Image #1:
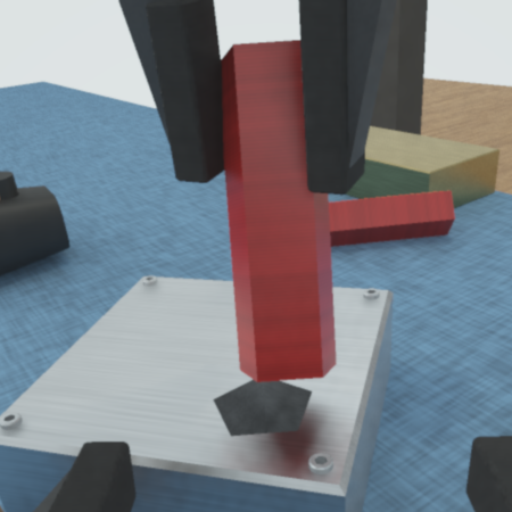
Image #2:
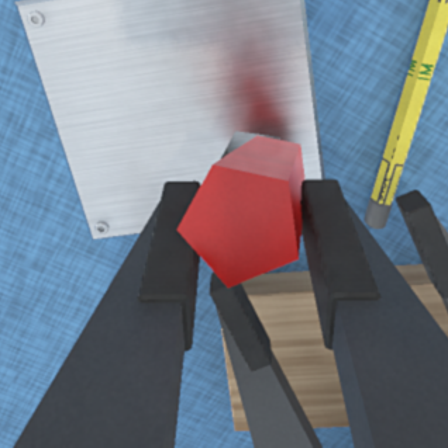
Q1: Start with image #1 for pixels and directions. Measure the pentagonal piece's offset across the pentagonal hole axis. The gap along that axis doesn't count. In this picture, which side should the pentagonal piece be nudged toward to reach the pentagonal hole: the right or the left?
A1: It should be nudged toward the left.

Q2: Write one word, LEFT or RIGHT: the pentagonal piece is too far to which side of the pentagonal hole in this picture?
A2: RIGHT

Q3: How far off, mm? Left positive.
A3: -6.0 mm

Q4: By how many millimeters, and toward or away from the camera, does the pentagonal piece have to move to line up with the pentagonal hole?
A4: 0.7 mm away from the camera.

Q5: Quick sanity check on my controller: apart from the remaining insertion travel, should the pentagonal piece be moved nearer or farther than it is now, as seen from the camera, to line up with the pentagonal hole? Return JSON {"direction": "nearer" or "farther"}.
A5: {"direction": "farther"}

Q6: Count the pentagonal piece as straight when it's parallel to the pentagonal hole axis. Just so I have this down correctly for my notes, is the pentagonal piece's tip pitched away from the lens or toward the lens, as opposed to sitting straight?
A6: Toward
